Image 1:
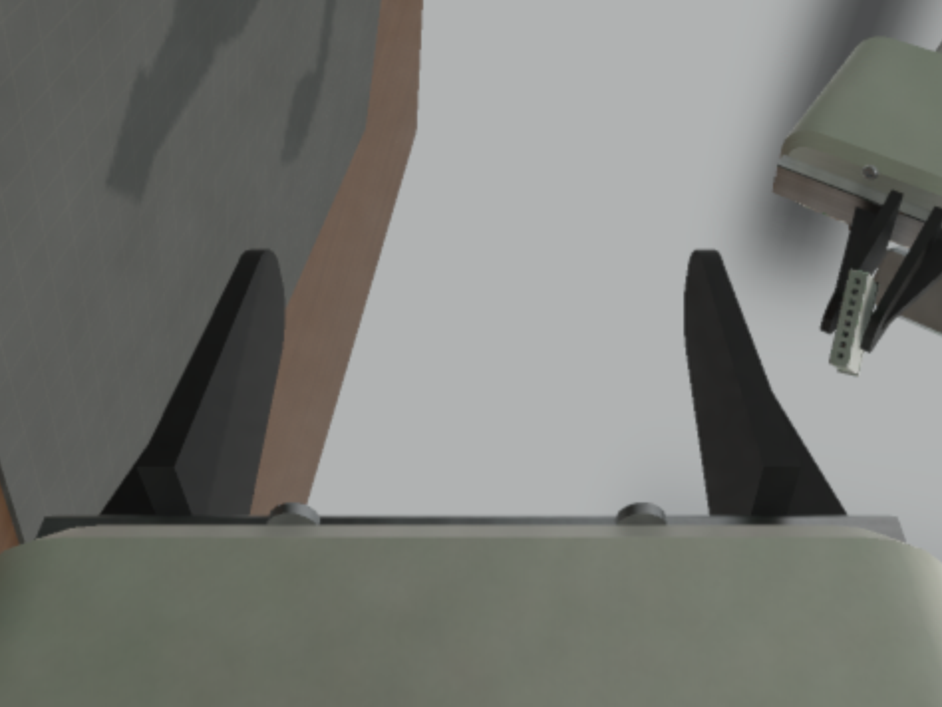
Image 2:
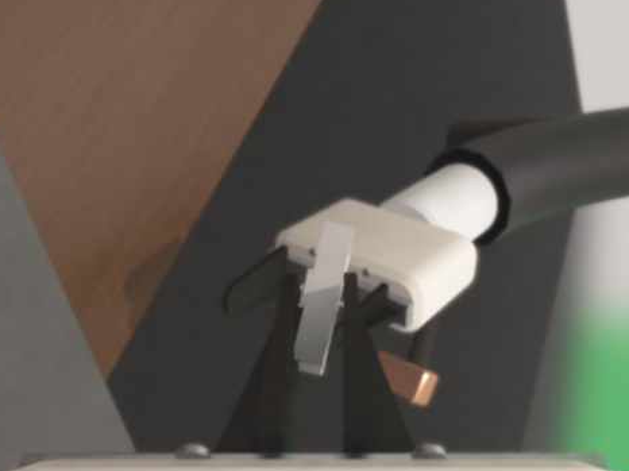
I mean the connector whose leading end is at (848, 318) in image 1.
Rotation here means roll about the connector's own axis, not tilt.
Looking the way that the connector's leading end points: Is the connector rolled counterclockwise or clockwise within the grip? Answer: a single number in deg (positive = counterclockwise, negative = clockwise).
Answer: -13
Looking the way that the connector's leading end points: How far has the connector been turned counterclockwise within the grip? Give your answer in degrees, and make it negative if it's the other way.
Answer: -13
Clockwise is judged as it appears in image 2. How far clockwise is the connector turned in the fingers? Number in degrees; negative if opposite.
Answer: 13
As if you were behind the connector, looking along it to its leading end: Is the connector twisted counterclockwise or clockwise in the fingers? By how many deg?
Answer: Clockwise, 13 deg
